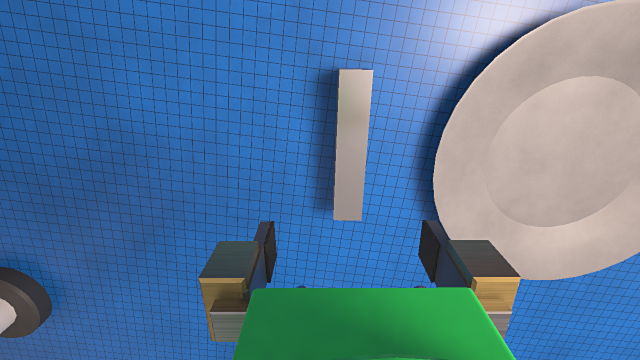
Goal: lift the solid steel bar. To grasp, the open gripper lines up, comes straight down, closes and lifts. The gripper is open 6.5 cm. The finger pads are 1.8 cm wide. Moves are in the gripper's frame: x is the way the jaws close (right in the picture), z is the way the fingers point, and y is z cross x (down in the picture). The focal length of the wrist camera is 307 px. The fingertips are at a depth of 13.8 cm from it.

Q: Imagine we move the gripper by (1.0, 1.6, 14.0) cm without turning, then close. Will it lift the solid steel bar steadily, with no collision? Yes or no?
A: Yes

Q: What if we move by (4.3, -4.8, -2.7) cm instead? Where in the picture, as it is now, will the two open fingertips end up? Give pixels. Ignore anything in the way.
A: (389, 153) and (601, 151)
